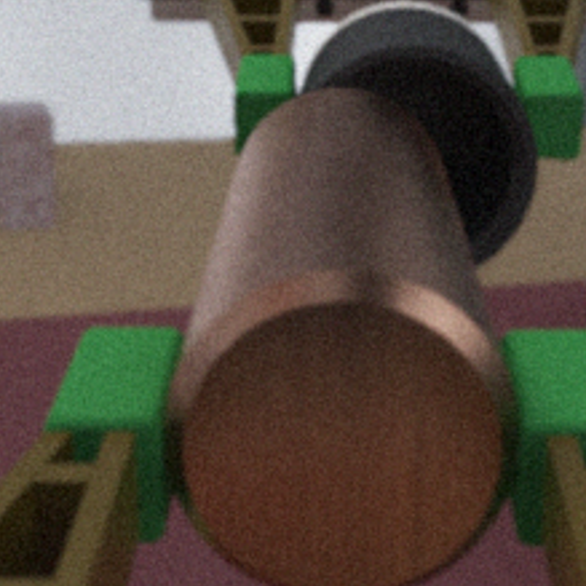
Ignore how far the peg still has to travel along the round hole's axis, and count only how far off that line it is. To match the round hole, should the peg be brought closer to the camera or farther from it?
Farther
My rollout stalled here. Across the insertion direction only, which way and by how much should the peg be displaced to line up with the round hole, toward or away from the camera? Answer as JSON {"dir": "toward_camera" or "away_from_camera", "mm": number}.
{"dir": "away_from_camera", "mm": 0.8}
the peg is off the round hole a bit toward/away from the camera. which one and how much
toward, 0.8 mm
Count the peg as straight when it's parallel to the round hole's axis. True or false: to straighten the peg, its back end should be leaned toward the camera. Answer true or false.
false
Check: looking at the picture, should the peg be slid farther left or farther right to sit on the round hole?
Farther right
